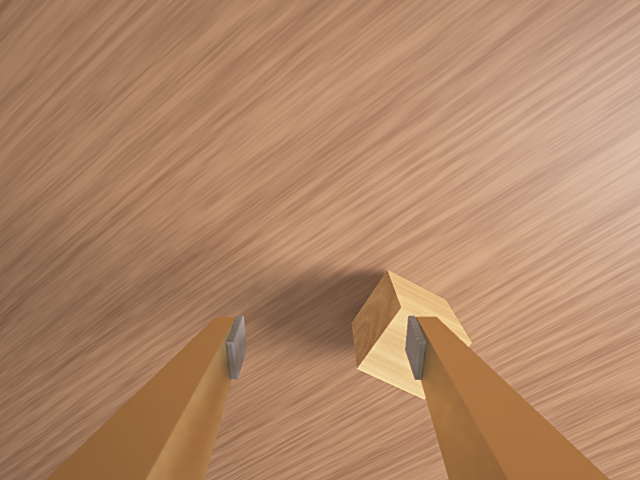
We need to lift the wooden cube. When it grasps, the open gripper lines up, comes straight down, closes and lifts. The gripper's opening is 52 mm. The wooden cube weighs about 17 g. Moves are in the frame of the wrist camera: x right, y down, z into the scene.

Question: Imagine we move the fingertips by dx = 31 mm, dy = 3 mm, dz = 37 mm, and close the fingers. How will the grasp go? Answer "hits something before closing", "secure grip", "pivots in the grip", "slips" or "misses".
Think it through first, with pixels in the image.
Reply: Open fingertips: (336, 318) and (459, 317)
Their height above the table: 7 mm
Way in: clear.
The fingers overlap it by 23 mm from their tips.
Width at the pads: 39 mm
Once gripped, the pads press on it about 5° from head-on.
Weight: about 17 g
Center of mass: (405, 331), 2 mm horizontally from the middle of where it's gripped
The pads can hold that.
Answer: secure grip
